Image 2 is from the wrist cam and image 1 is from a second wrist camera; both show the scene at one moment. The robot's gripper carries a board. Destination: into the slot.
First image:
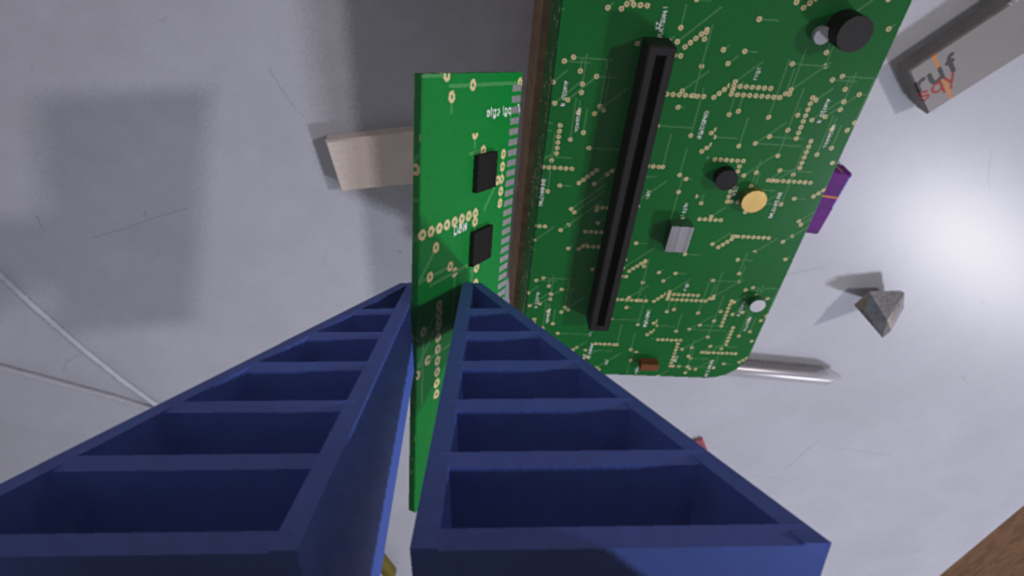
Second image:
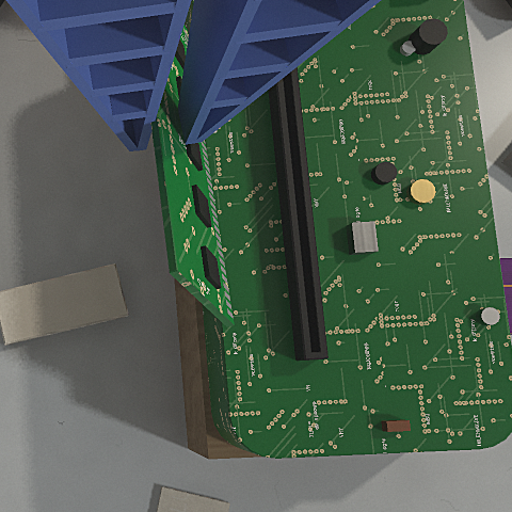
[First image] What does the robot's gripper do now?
Tilt the board's back end 24° right and 24° to the far side, pivoting on its leading end. Twist it 4° clockwise, as seen from its back end. Move the board 30.6 mm right and 12.3 mm to the far side. Then guide it straight in.
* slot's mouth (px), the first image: (625, 213)
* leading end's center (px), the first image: (504, 270)
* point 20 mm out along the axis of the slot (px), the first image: (640, 257)
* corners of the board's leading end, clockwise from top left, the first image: (515, 81), (522, 82), (495, 420), (489, 418)
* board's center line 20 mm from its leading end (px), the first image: (454, 301)
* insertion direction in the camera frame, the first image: [-0.02, -0.63, 0.78]
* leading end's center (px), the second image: (205, 164)
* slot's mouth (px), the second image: (300, 205)
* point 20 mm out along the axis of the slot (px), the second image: (330, 183)
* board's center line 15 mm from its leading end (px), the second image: (182, 131)
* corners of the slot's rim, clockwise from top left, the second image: (282, 70), (290, 69), (320, 347), (311, 347)
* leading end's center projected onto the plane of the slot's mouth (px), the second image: (180, 201)
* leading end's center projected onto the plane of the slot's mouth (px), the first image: (502, 195)
